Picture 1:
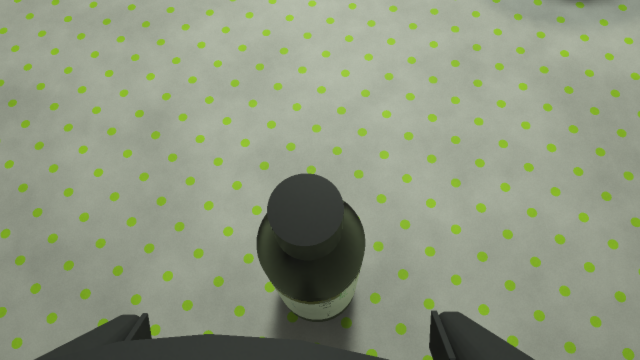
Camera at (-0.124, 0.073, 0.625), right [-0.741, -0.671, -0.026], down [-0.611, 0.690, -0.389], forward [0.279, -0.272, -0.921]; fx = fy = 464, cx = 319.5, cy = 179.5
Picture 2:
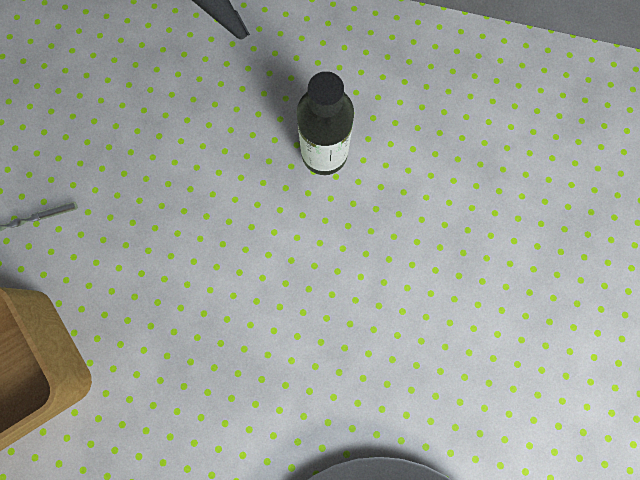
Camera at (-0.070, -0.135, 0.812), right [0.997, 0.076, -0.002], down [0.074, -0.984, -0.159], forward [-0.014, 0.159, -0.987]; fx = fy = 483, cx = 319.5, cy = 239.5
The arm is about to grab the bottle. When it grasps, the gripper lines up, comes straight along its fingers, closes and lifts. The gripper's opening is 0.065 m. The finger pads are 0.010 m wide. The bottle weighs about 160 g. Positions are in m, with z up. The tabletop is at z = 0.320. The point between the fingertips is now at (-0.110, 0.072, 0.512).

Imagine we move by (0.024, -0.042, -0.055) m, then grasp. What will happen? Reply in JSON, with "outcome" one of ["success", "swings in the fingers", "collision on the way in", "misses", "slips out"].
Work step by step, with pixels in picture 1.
Open fingertips: (248, 215) and (418, 213)
Their height above the table: 0.137 m
Way in: clear.
The fingers overlap it by 0.016 m from their tips.
Width at the pads: 0.028 m
Once gripped, the pads press on it head-on.
Weight: about 160 g
Center of mass: (314, 261)
The pads can hold that.
Answer: {"outcome": "success"}

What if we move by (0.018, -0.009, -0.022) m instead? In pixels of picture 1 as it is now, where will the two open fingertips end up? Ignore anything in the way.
(163, 272) and (384, 269)

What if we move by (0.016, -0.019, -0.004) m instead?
(175, 234) and (423, 230)

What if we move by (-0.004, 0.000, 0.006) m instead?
(152, 340) and (449, 338)
